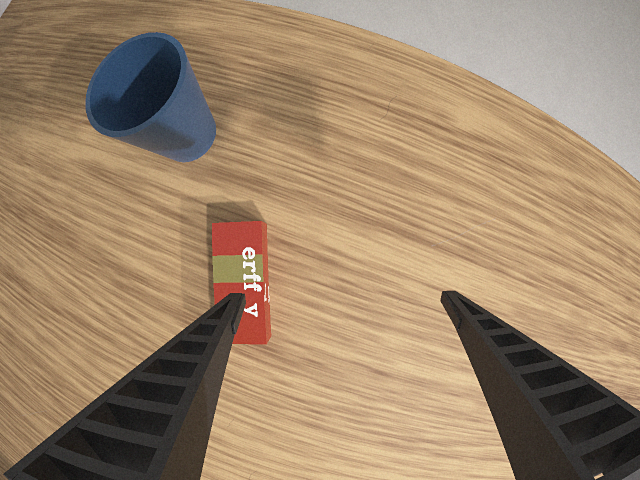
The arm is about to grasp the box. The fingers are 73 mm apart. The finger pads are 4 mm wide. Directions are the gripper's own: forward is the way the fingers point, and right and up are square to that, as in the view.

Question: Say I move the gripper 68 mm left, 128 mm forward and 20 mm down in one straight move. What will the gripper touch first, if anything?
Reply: The table

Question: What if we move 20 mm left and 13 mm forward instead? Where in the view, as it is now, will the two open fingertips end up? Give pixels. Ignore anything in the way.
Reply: [204, 280] and [383, 280]

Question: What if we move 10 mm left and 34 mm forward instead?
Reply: [238, 258] and [396, 257]

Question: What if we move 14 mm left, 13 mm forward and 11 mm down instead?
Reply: [222, 302] and [395, 302]

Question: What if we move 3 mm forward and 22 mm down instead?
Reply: [253, 339] and [428, 336]

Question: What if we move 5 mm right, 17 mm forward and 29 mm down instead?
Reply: [270, 331] and [428, 328]

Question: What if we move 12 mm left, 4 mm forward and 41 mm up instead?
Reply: [203, 187] and [421, 186]

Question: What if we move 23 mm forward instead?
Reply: [255, 269] and [424, 268]

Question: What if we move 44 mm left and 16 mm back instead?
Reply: [122, 317] and [326, 326]
